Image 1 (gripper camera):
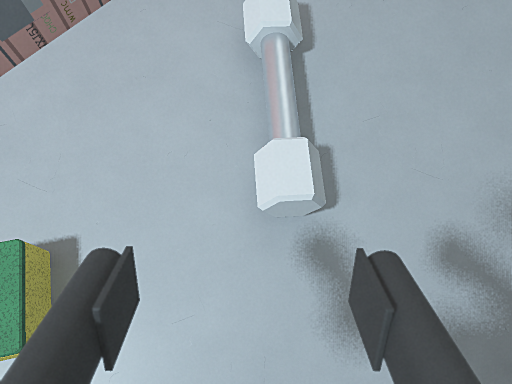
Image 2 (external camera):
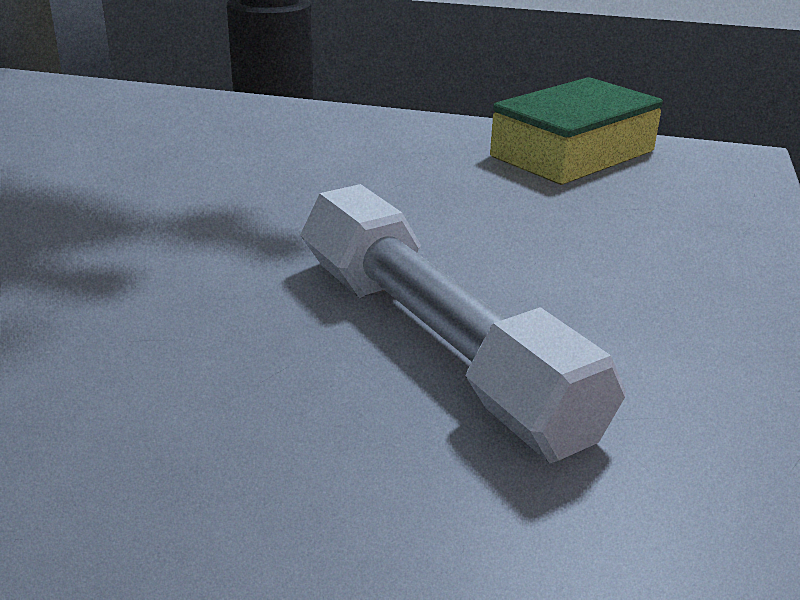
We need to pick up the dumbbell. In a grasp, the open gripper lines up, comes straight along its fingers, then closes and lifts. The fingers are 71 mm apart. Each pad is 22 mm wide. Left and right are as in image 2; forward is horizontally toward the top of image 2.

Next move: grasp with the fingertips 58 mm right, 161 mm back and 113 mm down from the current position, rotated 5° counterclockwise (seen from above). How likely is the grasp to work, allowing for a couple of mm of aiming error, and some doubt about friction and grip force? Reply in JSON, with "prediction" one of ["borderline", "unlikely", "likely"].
{"prediction": "borderline"}
